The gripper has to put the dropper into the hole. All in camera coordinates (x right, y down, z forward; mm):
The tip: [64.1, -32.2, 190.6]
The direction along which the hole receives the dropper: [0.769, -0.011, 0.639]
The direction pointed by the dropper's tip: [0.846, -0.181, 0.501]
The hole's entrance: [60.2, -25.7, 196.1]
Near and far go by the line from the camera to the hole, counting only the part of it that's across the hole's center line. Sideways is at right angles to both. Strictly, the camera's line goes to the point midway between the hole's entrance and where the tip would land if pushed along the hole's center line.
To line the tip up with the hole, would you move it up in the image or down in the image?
Down

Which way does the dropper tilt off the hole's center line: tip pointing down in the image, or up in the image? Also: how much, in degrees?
Up, 11.7°

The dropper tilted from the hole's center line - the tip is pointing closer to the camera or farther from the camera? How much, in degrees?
Closer, 6.5°

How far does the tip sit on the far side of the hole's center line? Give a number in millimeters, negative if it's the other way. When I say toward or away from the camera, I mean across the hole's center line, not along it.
-5
